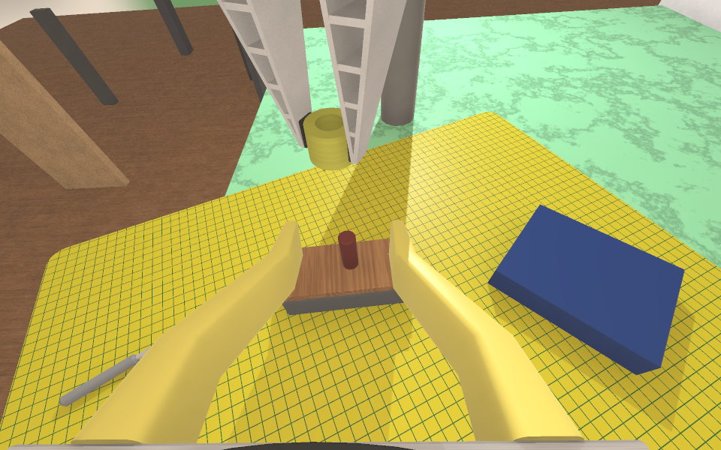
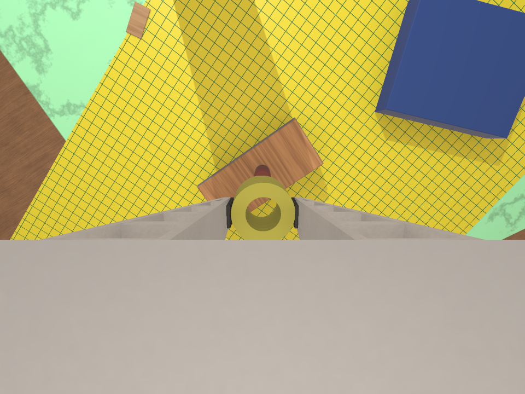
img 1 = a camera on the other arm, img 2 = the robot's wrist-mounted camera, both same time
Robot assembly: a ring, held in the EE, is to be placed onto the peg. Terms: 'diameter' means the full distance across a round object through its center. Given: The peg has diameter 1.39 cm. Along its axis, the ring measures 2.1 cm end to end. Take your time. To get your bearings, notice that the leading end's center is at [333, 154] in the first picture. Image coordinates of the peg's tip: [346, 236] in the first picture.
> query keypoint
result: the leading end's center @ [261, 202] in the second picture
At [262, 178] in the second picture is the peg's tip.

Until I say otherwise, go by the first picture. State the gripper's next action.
It's lined up and straight, so guide it straight on.
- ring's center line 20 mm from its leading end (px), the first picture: [329, 123]
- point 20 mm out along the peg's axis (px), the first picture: [344, 220]
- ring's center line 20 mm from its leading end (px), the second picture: [263, 214]
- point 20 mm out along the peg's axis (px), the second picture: [262, 182]
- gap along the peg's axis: 78.5 mm
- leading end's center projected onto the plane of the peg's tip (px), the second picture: [261, 178]
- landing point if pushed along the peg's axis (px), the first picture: [346, 236]
